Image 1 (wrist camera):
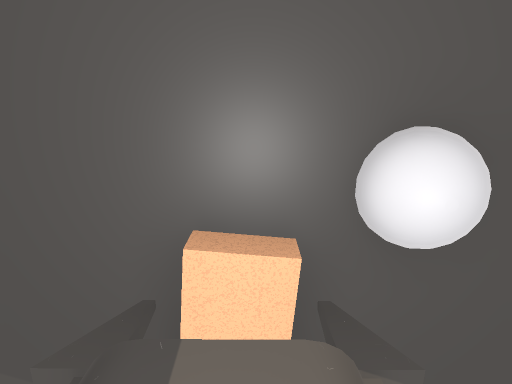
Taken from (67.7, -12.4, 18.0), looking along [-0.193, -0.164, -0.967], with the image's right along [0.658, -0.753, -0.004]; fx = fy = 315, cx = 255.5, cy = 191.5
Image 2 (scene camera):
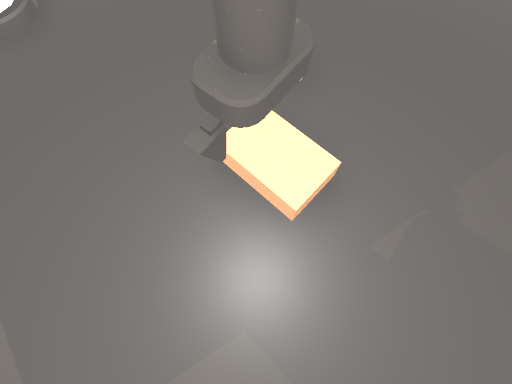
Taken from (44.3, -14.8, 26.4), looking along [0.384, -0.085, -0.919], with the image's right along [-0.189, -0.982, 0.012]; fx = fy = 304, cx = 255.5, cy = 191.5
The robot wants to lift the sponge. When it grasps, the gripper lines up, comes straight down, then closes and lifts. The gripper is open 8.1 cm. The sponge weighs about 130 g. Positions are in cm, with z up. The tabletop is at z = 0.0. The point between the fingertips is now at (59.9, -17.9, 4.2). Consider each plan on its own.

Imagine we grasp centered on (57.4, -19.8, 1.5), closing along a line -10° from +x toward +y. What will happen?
A finger hits the sponge on the way in.

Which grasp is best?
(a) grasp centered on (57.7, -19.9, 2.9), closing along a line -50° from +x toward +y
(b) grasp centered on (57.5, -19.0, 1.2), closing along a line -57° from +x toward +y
(b)

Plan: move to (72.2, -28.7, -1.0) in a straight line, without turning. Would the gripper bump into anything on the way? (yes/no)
yes

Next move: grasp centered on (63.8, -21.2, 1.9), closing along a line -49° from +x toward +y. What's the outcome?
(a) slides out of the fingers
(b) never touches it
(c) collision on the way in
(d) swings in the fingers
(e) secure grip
c

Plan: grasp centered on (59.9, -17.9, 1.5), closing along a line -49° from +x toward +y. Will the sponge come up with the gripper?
Yes.

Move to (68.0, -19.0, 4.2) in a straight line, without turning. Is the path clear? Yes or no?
Yes

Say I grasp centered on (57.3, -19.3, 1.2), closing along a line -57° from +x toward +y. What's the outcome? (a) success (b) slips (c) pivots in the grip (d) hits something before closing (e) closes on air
a

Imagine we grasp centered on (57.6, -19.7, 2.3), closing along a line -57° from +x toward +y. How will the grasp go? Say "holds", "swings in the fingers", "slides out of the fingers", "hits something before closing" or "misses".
holds

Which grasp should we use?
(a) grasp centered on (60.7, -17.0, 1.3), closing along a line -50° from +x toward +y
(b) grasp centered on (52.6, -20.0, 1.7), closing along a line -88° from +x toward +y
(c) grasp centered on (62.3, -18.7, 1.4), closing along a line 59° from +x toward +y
(a)

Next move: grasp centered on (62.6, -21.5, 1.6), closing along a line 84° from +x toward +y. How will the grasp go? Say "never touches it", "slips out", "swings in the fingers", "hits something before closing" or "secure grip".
slips out

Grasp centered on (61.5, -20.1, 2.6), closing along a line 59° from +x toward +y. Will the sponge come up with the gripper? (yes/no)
no

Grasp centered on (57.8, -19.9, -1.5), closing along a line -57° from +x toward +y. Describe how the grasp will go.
A finger hits the table on the way in.

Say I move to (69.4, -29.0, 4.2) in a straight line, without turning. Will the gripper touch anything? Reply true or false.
false
